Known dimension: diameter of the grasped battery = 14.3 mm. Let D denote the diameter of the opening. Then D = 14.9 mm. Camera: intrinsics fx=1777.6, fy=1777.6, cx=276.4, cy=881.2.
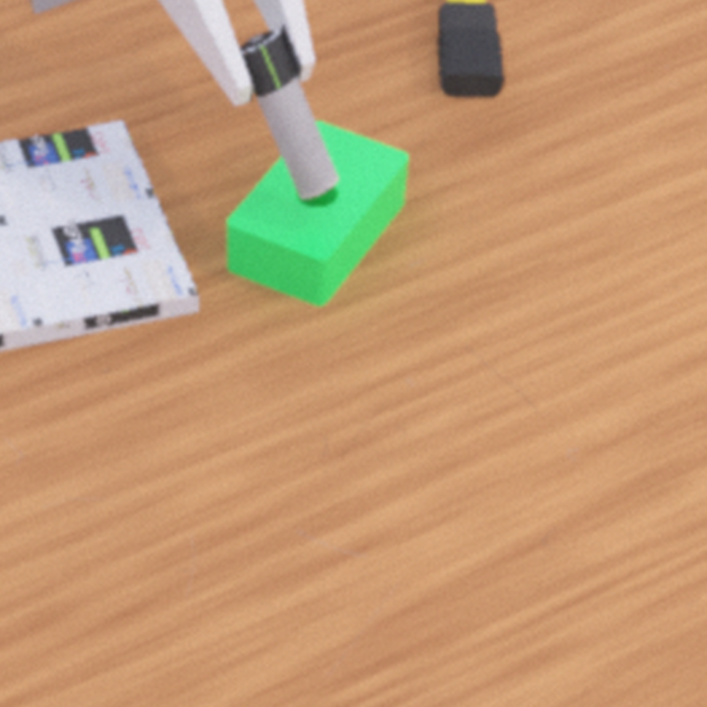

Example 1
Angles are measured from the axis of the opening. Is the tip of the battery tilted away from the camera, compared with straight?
No
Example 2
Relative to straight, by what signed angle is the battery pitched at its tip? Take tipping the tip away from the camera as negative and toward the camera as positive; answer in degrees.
+19°
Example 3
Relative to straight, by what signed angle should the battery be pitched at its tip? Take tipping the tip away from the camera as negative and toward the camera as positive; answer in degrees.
-19°
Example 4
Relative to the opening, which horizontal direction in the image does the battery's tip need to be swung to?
Left
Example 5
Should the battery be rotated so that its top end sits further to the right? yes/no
yes
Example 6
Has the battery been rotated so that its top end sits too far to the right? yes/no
no
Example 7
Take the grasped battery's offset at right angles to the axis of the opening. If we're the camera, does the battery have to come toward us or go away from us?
away from us
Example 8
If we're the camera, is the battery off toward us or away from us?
toward us
